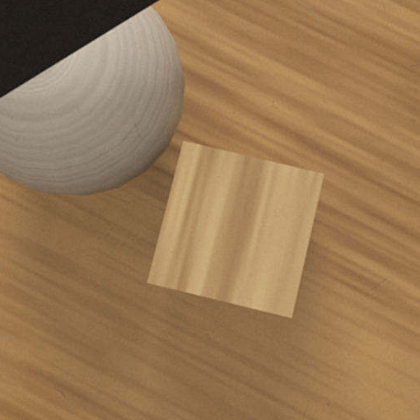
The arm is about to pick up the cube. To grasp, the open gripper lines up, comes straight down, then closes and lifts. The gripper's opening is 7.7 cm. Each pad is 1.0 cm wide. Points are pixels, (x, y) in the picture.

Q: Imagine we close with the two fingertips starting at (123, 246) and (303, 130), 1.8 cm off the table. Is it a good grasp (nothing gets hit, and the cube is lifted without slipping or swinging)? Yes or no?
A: No
